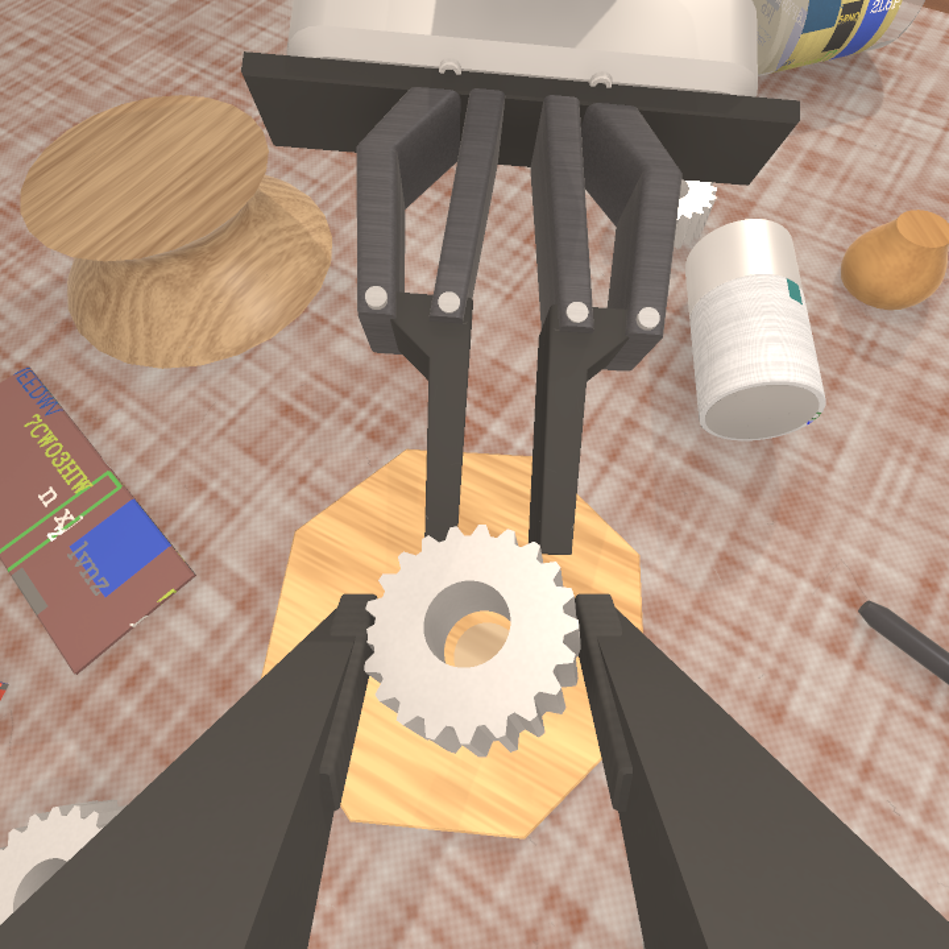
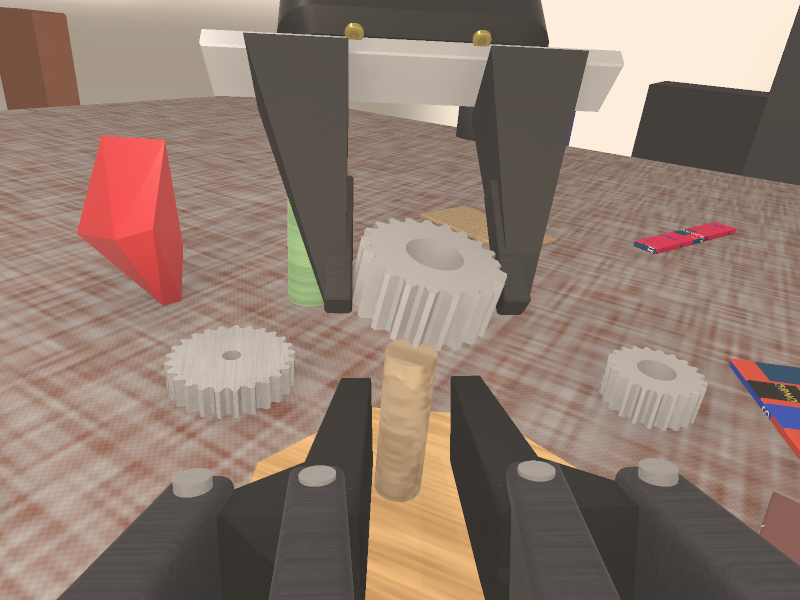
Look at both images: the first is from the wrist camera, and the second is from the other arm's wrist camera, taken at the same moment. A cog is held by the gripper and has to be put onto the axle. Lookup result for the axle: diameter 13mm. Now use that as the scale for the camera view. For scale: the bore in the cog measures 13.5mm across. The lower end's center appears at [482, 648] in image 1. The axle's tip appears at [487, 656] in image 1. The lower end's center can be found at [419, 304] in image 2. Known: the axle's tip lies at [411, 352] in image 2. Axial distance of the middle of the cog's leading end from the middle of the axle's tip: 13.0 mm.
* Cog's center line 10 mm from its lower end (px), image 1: [471, 630]
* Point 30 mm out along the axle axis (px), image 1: [484, 629]
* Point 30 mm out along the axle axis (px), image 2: [423, 236]
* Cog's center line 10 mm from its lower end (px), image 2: [430, 269]
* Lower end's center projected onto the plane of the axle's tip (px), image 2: [414, 351]
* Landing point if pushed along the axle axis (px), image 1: [483, 658]
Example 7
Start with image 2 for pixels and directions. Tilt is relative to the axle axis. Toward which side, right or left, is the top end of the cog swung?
right
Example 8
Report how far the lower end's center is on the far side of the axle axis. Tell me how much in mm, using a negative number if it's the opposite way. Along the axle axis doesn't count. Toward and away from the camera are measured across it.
0.4
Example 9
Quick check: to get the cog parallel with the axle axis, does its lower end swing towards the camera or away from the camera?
Towards
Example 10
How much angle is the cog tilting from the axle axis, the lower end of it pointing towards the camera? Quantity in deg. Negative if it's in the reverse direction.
-7
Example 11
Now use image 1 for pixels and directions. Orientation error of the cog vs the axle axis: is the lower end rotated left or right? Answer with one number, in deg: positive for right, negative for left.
9
